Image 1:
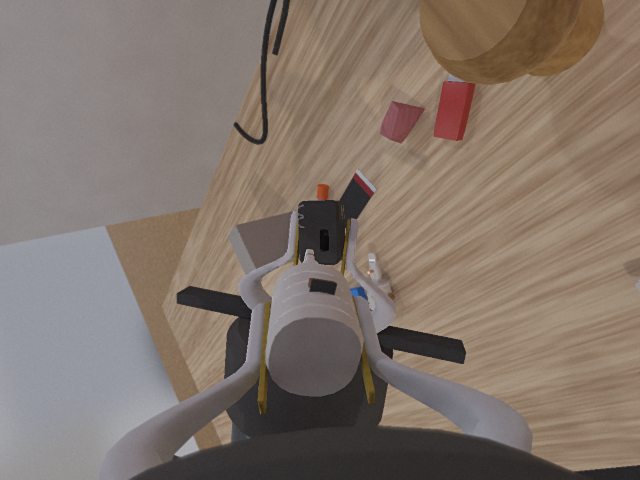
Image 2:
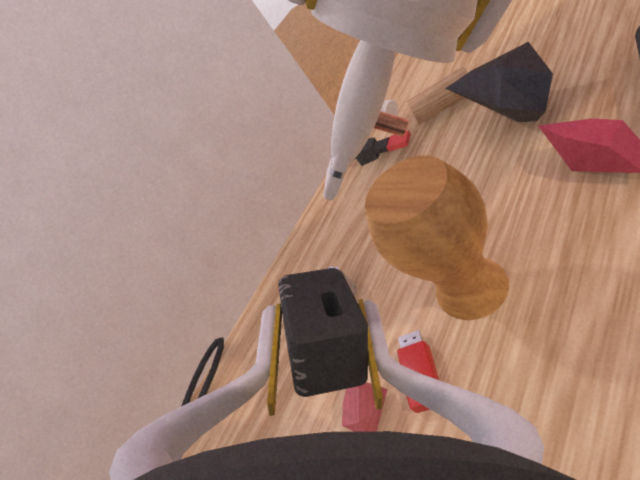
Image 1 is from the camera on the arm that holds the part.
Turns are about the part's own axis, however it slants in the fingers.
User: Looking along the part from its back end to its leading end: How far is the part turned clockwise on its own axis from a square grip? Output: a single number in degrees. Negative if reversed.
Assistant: 14.7
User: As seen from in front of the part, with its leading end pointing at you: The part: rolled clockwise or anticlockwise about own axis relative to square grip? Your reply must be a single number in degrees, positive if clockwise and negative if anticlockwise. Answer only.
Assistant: -14.7
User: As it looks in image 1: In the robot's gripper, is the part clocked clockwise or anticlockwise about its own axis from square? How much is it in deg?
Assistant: 14.7 degrees clockwise
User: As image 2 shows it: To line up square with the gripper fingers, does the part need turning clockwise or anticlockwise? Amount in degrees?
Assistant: 14.7 degrees anticlockwise
